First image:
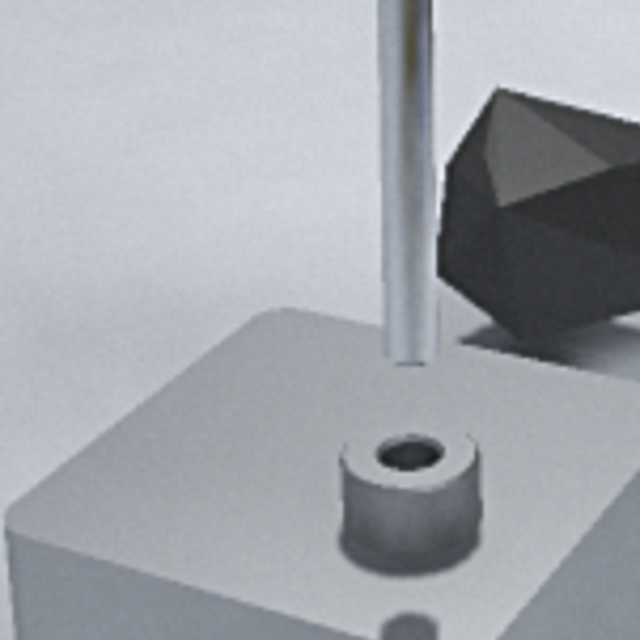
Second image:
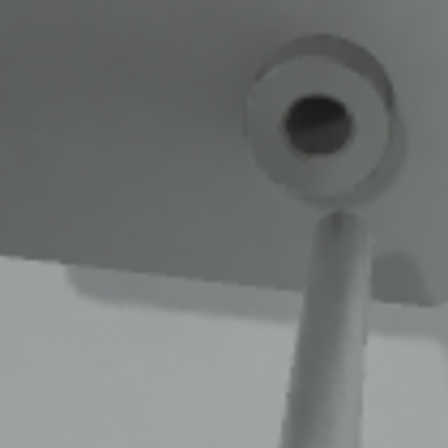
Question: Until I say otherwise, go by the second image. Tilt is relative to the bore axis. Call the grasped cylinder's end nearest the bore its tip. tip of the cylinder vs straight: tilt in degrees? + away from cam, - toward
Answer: +3°
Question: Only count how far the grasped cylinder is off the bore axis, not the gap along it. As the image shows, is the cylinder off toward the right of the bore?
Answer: Yes
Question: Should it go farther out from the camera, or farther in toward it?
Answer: Farther in toward the camera, 4.5 mm.
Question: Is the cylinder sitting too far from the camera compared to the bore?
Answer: Yes
